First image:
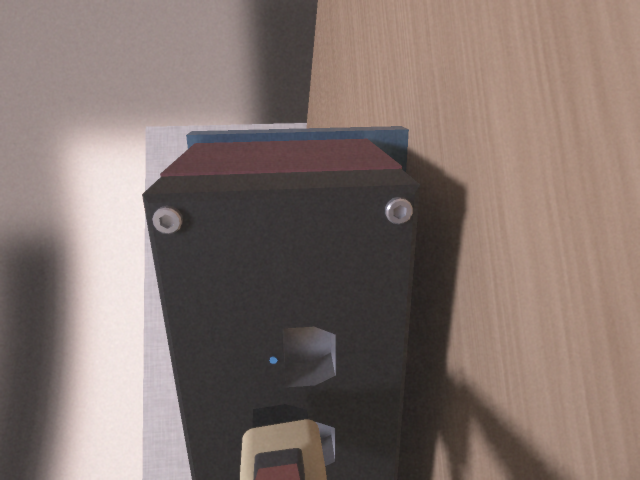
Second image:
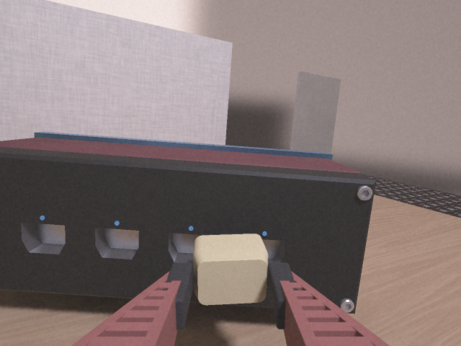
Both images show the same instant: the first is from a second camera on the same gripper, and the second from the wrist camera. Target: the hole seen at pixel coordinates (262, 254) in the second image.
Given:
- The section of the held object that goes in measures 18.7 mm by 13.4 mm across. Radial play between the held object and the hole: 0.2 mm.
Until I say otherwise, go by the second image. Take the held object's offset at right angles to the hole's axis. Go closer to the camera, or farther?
Farther.
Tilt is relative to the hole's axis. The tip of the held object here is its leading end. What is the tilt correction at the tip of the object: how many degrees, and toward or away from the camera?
3° away from the camera
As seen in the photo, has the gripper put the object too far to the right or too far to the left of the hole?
It has put it too far to the left.
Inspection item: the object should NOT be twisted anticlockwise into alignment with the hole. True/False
True
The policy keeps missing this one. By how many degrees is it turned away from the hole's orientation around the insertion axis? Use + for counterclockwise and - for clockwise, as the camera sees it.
4°
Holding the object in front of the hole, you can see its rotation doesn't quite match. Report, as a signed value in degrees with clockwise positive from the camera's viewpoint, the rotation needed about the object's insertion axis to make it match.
+4 degrees
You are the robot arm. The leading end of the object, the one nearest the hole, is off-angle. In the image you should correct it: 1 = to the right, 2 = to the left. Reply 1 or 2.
1
